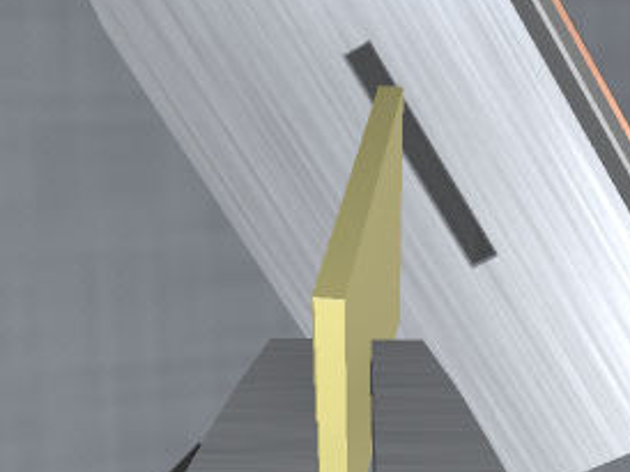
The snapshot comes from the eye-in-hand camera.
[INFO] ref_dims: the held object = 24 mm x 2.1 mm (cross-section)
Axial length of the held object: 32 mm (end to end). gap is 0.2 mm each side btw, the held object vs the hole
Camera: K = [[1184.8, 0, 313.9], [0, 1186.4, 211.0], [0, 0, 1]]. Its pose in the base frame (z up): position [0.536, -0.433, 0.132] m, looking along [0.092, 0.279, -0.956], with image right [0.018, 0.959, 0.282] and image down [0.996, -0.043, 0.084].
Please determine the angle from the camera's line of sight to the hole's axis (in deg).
18.8°

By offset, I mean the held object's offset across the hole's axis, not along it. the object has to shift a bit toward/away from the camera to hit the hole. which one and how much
toward, 2 mm

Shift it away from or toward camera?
Toward

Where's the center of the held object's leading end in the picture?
(390, 206)

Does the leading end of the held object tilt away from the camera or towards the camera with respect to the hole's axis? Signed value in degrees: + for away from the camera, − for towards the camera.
-10.0

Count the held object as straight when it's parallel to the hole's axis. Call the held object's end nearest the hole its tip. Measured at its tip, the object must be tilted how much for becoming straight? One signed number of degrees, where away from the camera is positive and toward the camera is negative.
+10.0°

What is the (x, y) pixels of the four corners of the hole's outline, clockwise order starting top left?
(346, 56), (368, 43), (495, 254), (472, 265)

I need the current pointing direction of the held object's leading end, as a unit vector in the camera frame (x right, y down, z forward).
[0.18, -0.51, 0.84]

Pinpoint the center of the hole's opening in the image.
(422, 157)

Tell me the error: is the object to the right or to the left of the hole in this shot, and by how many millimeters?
To the left, 2 millimeters

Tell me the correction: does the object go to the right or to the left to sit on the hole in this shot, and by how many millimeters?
To the right, 2 millimeters

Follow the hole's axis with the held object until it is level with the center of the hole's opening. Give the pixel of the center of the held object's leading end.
(399, 173)

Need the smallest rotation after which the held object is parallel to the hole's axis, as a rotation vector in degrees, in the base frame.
[-2, -9, -4]

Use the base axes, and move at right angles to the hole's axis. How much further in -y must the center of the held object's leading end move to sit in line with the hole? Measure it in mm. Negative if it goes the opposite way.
-2

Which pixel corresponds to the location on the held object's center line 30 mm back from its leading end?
(335, 425)

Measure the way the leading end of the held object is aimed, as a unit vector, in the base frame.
[-0.43, 0.43, -0.80]

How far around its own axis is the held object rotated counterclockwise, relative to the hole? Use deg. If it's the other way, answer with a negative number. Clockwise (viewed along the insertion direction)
-32.2

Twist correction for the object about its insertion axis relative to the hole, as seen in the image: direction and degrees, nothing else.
counterclockwise 32.2°

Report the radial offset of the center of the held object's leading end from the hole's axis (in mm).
3 mm
